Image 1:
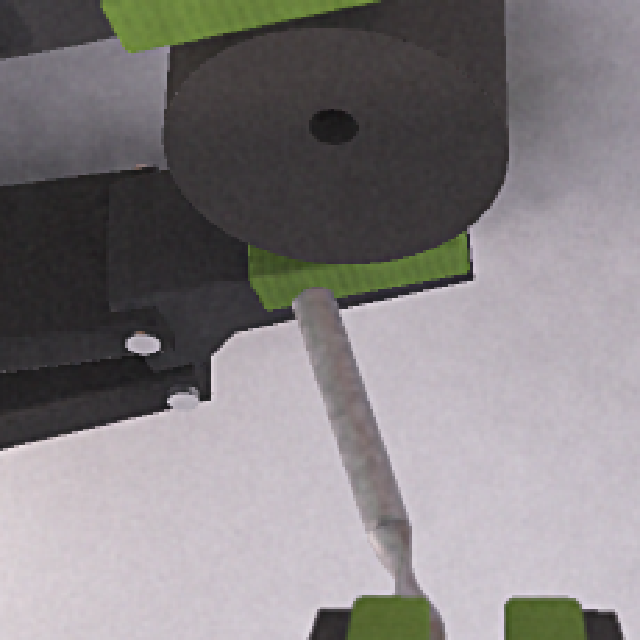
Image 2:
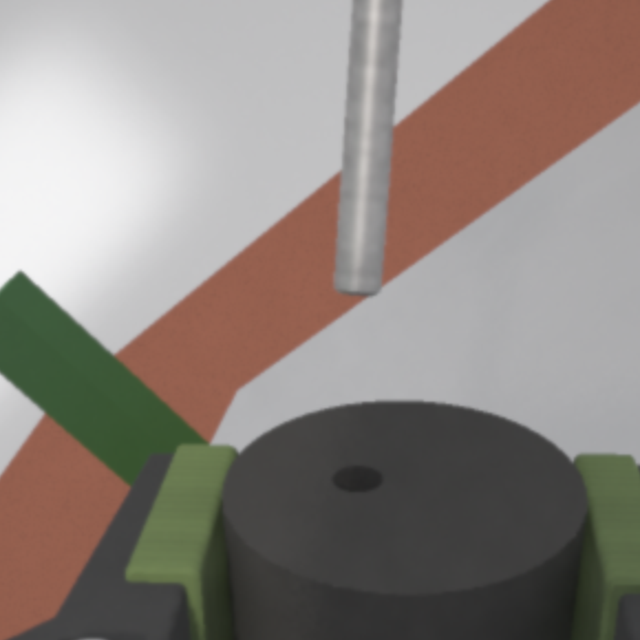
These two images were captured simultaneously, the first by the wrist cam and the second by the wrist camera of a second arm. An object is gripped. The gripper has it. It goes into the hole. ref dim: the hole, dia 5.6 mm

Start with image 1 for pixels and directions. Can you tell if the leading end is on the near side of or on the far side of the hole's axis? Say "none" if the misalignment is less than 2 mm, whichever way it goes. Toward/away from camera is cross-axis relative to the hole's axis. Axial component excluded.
none
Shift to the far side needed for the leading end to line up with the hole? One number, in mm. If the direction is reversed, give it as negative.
-0.7
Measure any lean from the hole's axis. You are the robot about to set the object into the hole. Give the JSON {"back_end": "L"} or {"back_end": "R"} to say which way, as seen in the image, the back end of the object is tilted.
{"back_end": "R"}
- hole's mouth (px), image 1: (333, 127)
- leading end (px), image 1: (312, 297)
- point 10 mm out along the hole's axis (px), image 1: (331, 199)
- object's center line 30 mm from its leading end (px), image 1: (391, 539)
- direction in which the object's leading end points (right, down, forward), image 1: [-0.30, -0.89, 0.33]
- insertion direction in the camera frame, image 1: [-0.02, -0.93, 0.36]
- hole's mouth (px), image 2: (357, 478)
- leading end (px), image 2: (357, 293)
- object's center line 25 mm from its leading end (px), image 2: (376, 20)
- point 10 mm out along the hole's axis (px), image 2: (357, 397)
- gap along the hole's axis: 22.5 mm
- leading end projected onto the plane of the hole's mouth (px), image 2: (357, 488)
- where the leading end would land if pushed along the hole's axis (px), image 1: (316, 130)
